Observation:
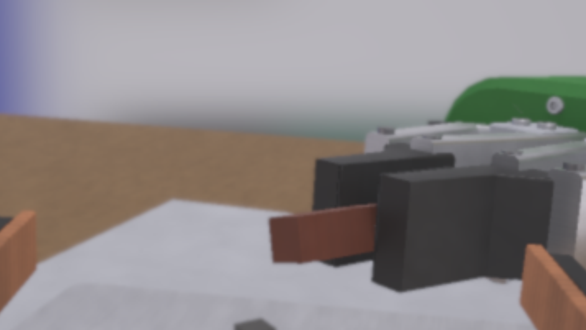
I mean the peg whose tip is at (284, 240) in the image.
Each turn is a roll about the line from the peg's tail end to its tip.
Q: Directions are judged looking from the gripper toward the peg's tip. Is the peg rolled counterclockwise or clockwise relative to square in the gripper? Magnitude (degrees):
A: 14.0° clockwise
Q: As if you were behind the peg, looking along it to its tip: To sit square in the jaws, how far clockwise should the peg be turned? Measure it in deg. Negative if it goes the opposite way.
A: -14.0
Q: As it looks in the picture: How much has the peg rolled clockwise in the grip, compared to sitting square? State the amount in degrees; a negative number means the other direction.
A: -14.0
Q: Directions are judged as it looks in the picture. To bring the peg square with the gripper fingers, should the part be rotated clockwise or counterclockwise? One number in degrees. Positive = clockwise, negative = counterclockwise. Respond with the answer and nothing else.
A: 14.0
